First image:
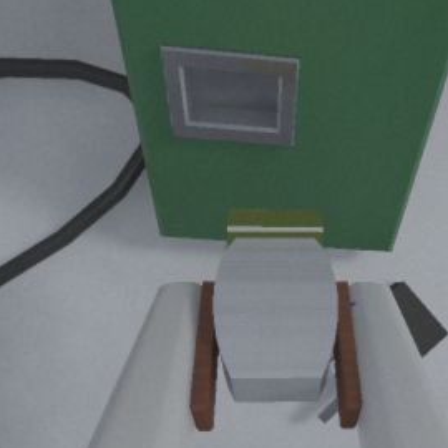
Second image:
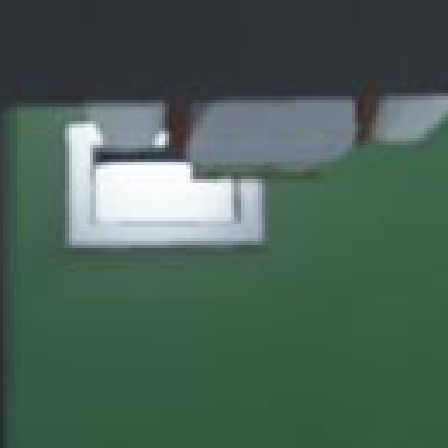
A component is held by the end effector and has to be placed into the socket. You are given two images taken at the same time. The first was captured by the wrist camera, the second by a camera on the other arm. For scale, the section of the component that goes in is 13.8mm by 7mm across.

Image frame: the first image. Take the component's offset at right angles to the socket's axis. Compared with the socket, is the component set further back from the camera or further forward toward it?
Further back

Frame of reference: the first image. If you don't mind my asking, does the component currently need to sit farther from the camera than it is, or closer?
closer

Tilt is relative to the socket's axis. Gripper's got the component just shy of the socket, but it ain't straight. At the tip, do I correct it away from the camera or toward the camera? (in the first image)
Away

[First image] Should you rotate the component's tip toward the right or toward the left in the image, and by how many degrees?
Toward the right, 3°

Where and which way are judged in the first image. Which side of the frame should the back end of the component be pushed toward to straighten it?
Left

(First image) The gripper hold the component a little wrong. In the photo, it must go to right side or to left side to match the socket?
Left side

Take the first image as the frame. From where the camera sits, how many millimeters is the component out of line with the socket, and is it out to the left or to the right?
9.1 mm, to the right

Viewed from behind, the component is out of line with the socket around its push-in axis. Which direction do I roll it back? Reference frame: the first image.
Clockwise
